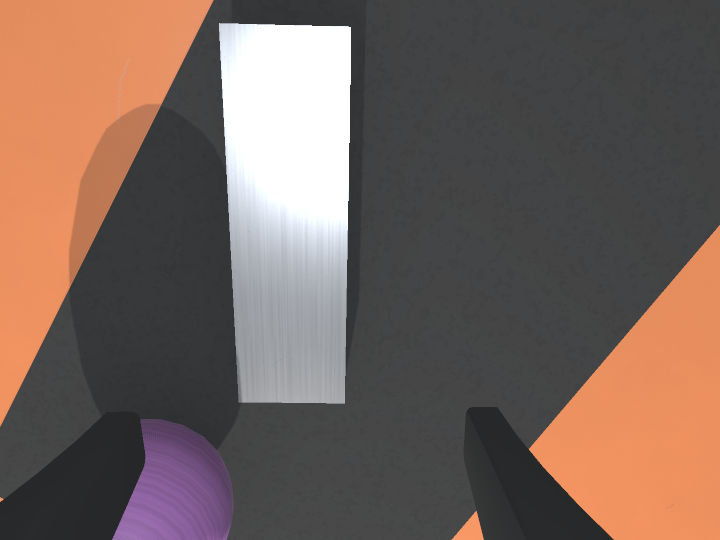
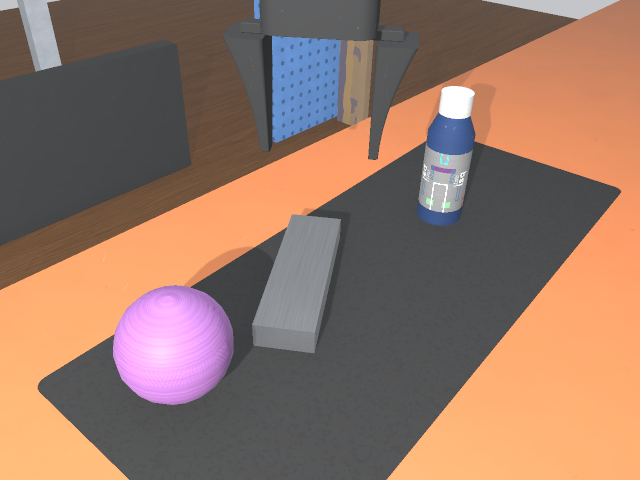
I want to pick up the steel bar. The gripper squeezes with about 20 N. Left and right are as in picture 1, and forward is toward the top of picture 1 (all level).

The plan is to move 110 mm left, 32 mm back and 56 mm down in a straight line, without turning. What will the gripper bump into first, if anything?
Nothing
